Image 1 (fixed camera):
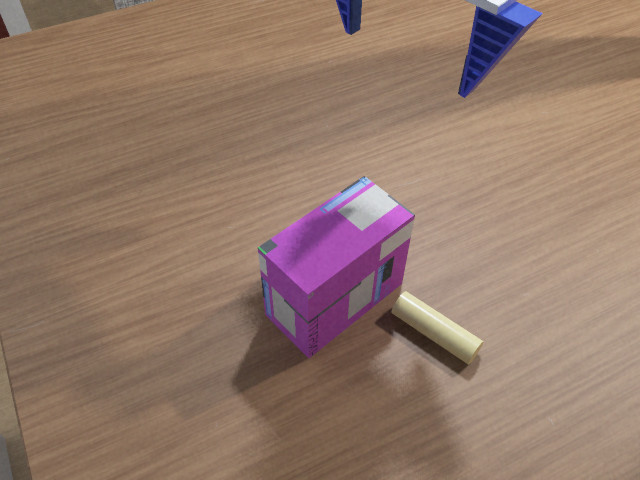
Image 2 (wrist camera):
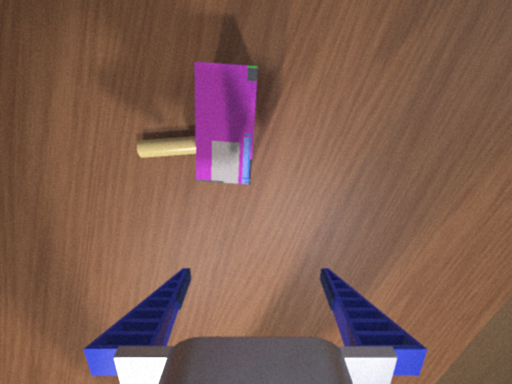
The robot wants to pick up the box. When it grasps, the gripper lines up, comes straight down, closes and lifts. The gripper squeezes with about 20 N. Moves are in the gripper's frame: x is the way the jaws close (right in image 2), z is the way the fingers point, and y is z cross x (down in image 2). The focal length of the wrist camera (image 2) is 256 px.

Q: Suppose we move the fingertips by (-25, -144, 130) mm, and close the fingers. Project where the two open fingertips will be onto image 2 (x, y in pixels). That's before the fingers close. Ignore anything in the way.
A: (184, 77) and (278, 77)

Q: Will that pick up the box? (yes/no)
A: yes

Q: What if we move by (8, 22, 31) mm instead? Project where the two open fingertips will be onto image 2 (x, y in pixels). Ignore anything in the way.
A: (210, 272) and (318, 272)

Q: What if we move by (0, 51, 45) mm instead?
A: (206, 287) and (304, 287)

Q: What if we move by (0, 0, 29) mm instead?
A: (199, 251) and (312, 251)

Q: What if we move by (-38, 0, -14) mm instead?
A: (131, 286) and (269, 286)

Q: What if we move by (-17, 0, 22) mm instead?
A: (177, 256) and (293, 256)

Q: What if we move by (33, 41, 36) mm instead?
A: (239, 285) and (342, 285)

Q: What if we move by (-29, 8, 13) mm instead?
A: (160, 271) and (280, 271)

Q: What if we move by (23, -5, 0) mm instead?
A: (221, 267) and (351, 267)
